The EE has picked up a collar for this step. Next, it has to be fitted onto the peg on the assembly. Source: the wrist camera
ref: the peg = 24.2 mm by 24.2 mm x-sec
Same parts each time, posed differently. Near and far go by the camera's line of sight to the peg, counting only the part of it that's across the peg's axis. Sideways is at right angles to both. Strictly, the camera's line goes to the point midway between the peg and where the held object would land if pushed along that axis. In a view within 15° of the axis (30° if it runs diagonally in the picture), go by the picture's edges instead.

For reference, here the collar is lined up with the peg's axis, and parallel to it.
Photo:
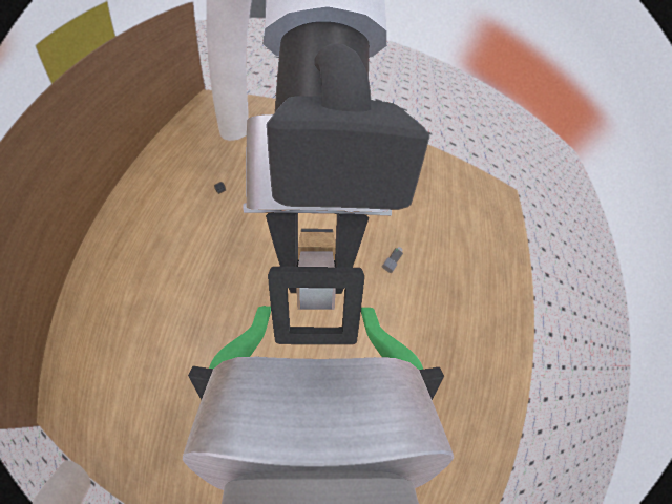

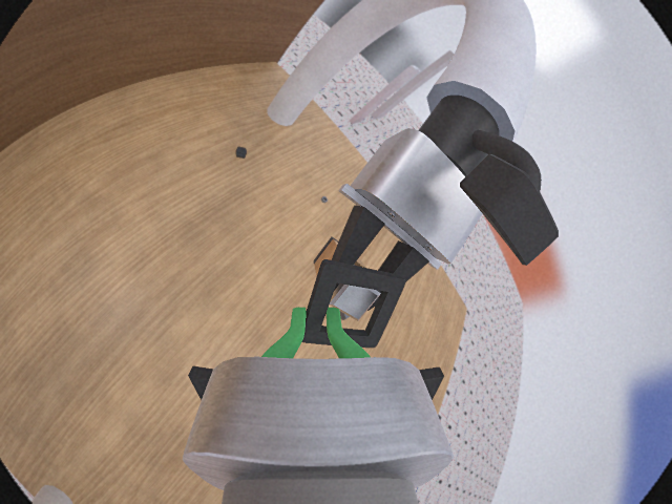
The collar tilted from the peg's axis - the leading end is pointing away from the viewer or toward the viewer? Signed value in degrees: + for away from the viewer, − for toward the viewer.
-6

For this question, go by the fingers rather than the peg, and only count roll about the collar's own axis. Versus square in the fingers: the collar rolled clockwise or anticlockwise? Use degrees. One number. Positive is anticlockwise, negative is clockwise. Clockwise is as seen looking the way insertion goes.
-16

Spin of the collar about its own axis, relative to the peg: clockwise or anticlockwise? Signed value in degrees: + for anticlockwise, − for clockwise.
20

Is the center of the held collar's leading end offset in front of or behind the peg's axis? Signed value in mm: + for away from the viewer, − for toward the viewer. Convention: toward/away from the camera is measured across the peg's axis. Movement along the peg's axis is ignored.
-2.7

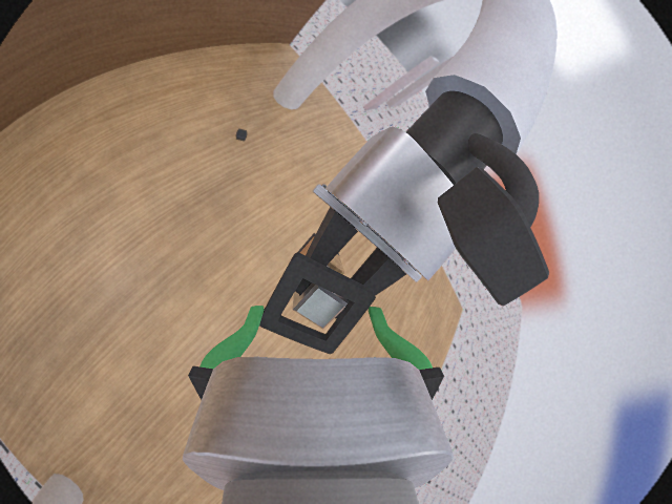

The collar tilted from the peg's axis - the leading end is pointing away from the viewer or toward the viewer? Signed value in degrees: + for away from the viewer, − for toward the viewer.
-2

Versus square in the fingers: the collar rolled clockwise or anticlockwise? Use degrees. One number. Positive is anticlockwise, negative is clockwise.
-28

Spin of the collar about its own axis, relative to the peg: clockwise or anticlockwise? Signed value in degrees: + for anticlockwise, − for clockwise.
11

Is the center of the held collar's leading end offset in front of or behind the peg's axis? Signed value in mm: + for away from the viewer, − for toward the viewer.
-3.6

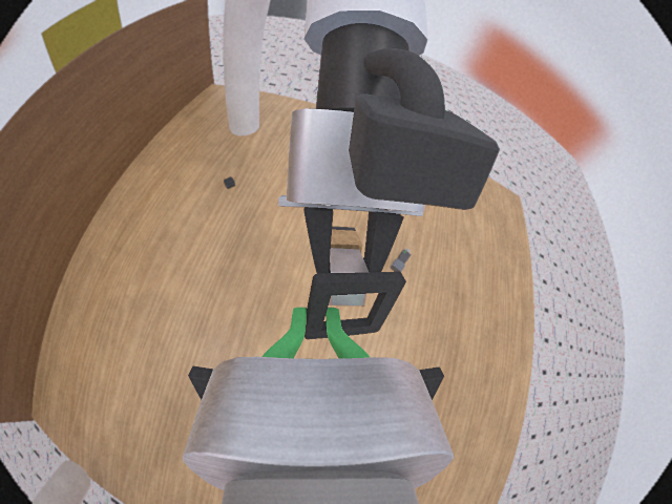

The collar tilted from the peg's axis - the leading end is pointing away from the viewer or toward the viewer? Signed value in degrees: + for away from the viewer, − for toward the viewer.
-19

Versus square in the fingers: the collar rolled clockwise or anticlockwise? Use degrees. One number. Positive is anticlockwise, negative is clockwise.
-8

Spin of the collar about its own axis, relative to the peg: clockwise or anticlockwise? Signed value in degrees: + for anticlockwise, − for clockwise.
-4

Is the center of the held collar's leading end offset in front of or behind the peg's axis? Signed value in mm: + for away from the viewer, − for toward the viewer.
0.5

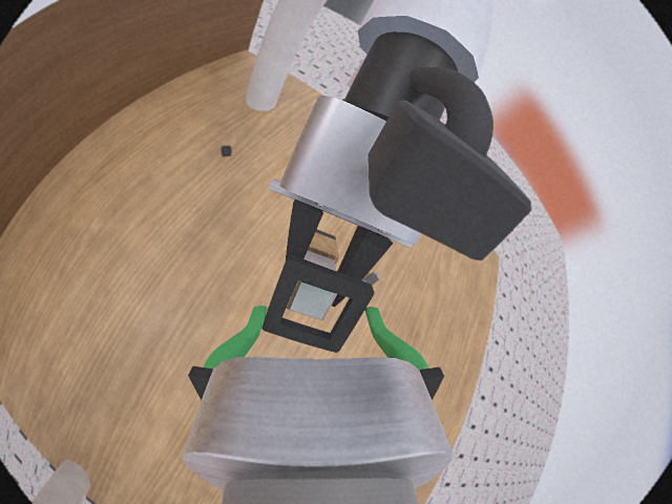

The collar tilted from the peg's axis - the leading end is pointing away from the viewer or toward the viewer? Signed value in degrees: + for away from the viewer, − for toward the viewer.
0

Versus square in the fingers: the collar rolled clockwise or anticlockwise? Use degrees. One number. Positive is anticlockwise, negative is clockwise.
-21

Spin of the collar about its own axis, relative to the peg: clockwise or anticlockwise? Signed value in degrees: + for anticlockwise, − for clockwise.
0

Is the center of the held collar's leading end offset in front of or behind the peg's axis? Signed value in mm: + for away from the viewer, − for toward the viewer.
2.4
